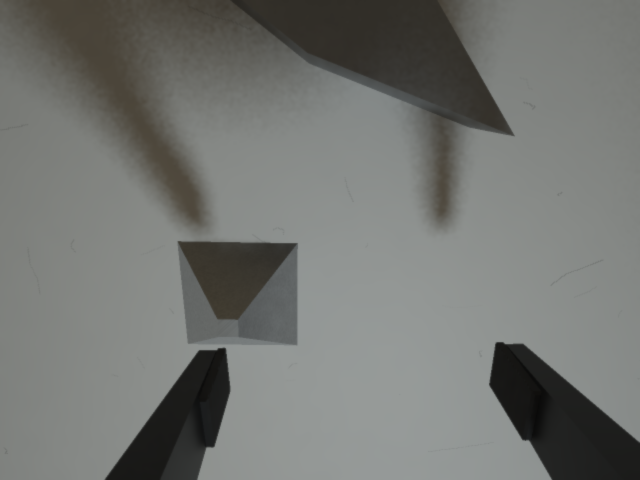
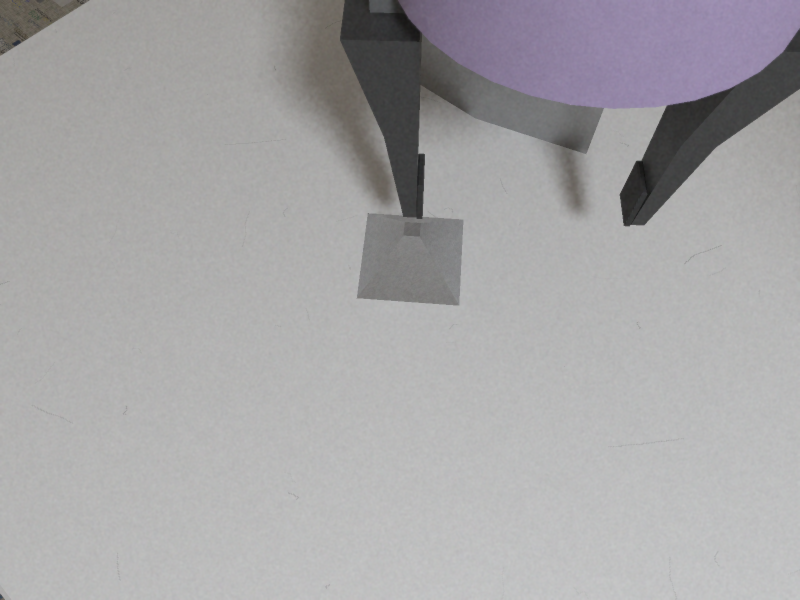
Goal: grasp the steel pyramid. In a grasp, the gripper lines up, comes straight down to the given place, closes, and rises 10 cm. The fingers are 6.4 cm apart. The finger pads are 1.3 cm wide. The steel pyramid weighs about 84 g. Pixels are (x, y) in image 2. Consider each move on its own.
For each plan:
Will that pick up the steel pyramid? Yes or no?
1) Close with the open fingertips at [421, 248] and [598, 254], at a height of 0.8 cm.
No
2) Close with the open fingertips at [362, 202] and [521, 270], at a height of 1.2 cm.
No
